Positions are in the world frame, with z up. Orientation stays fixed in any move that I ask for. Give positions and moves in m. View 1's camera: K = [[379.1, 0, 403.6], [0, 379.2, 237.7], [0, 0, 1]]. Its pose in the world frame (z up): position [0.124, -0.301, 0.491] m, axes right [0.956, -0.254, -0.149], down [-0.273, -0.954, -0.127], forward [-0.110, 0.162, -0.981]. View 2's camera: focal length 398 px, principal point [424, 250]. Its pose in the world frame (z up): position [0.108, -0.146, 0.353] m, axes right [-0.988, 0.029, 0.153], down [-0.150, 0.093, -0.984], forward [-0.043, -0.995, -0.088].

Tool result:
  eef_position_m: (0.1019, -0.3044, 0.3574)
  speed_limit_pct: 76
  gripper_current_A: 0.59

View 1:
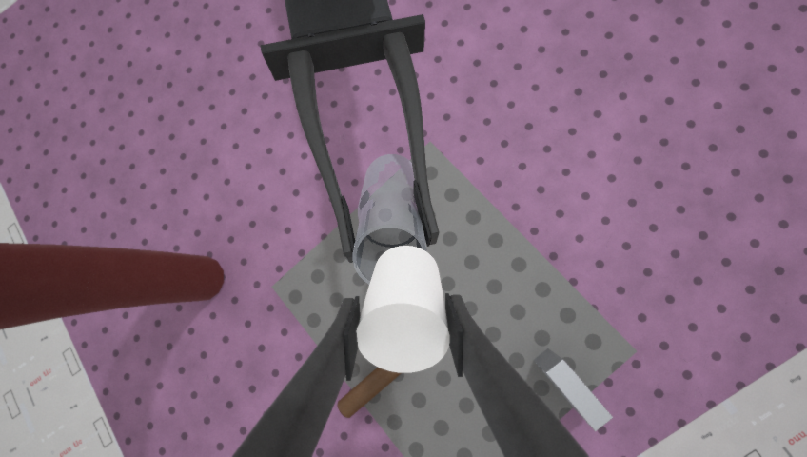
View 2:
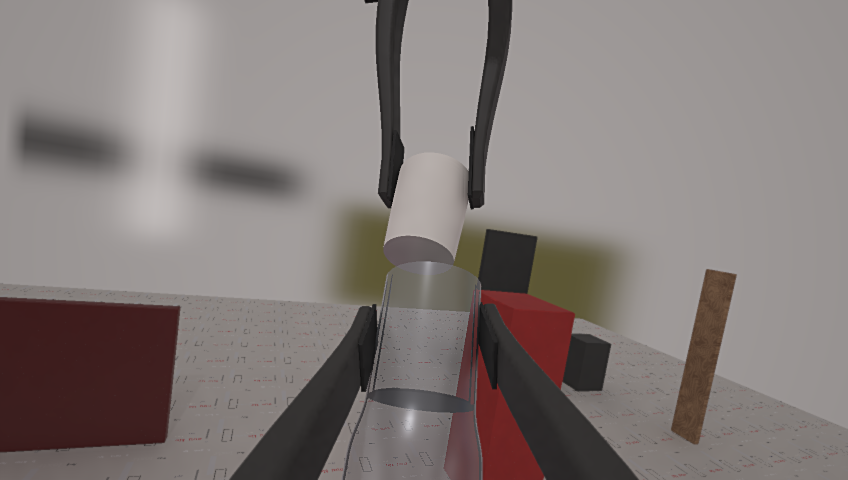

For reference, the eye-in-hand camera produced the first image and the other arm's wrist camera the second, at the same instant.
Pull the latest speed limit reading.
76%
